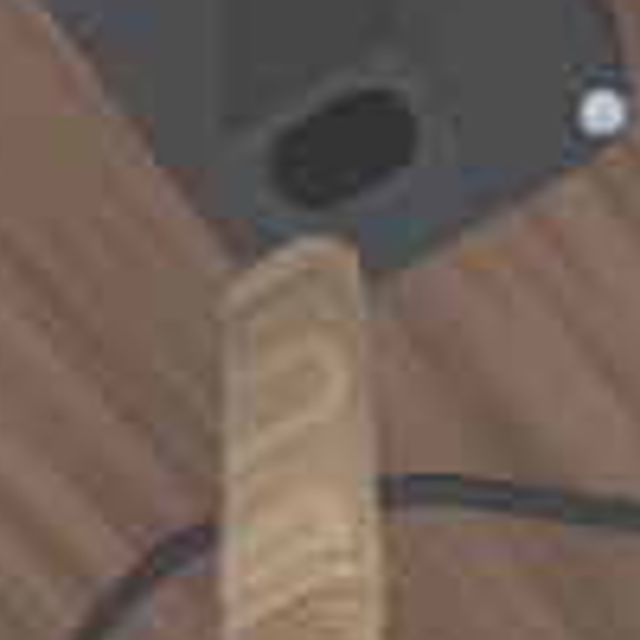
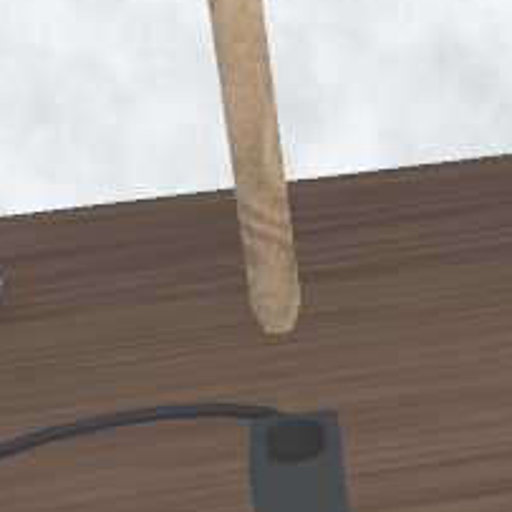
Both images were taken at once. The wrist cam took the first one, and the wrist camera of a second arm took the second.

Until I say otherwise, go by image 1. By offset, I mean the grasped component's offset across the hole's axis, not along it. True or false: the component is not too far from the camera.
False
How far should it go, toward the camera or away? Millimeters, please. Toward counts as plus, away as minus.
+3 mm
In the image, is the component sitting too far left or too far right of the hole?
Left
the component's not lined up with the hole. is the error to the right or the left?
to the left
